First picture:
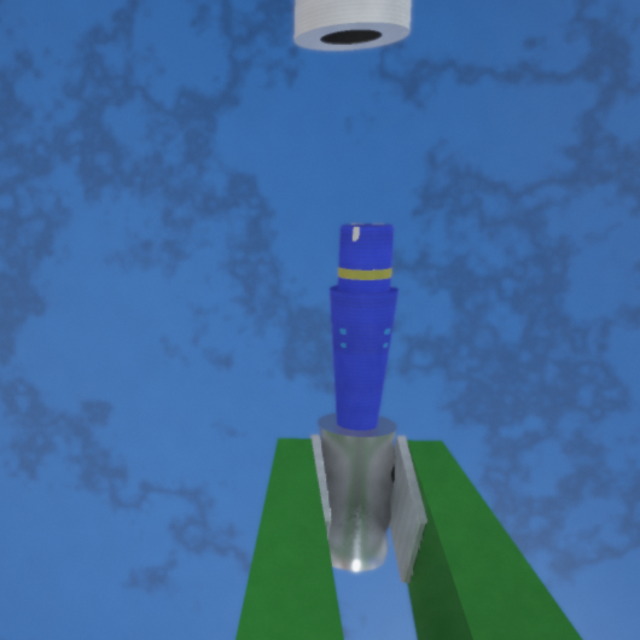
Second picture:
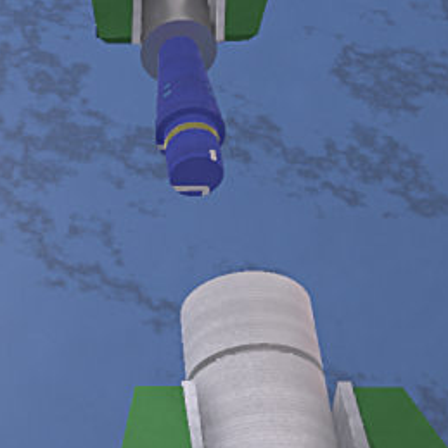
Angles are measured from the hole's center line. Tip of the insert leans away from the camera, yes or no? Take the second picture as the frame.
No
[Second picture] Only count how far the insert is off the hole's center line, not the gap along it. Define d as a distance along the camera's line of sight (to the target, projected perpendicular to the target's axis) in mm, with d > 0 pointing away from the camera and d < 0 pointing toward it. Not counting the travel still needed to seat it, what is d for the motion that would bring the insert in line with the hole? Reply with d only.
-1.6
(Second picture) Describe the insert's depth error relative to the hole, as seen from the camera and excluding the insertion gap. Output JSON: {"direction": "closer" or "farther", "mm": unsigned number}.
{"direction": "farther", "mm": 1.6}
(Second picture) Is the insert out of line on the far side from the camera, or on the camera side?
On the far side from the camera, 1.6 mm.
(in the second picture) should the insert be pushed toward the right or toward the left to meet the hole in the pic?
toward the right
